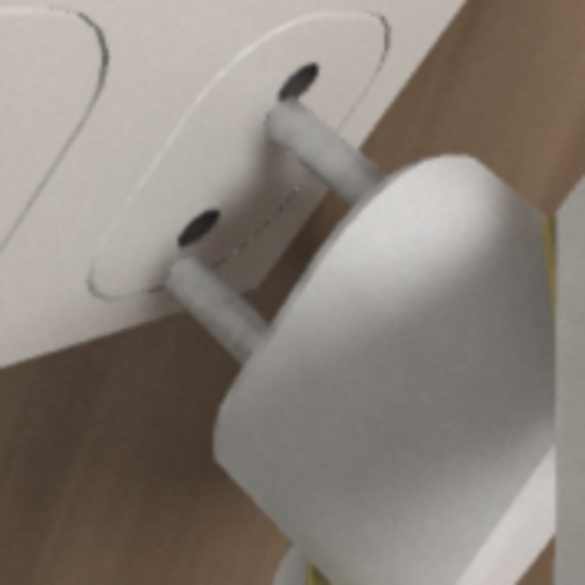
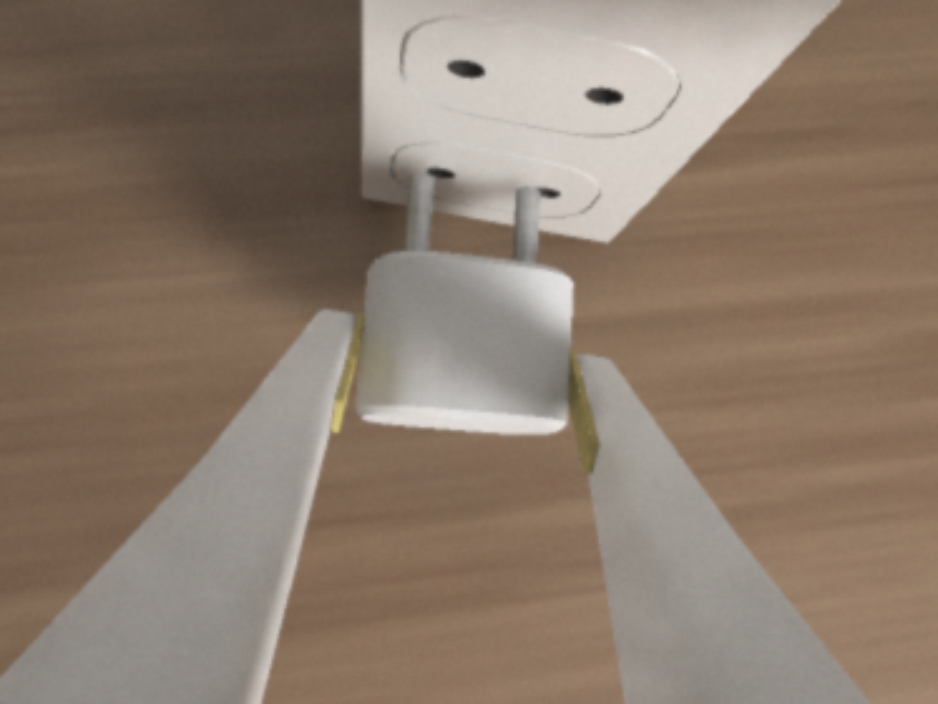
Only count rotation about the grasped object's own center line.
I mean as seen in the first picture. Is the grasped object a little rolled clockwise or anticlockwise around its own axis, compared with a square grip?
clockwise
